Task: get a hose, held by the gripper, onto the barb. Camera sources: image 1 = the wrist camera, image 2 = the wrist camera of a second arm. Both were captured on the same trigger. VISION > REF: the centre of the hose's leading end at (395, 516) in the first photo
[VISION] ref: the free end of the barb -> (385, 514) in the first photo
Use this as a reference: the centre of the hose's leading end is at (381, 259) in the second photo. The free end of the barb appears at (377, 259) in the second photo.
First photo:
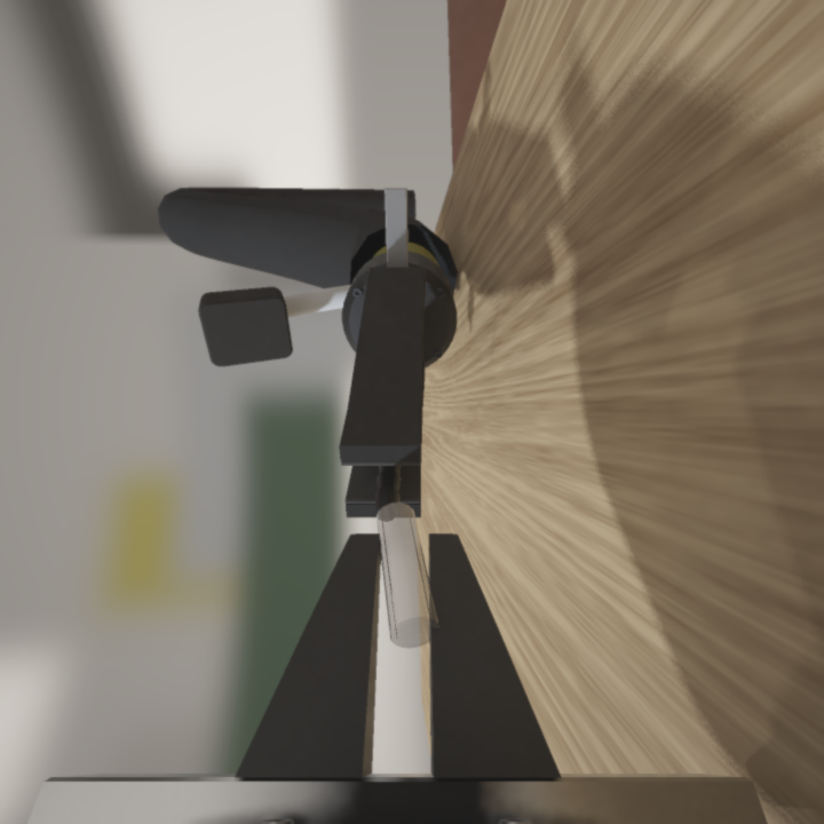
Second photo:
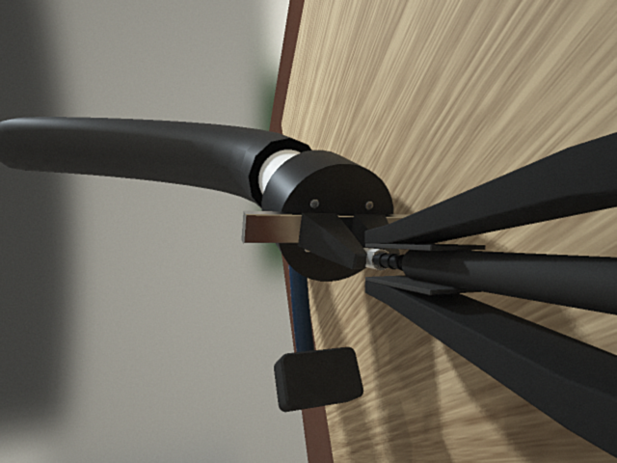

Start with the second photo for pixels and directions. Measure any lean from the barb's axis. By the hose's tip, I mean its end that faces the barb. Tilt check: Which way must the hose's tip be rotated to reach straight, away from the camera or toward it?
The tip must be rotated 9.3° away from the camera.
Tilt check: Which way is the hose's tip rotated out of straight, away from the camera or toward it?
The tip is rotated 9.3° toward the camera.
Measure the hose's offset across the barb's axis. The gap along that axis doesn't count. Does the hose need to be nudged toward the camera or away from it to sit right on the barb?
Toward it
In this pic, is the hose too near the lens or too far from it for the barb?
Too far
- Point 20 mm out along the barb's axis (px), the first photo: (380, 581)
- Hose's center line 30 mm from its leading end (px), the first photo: (414, 627)
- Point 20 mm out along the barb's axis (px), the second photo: (357, 257)
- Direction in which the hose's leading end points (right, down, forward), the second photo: [0.19, 0.00, -0.98]
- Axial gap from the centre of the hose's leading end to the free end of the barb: 0.9 mm
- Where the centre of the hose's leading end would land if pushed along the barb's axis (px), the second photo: (382, 260)
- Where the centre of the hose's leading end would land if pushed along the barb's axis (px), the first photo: (395, 513)
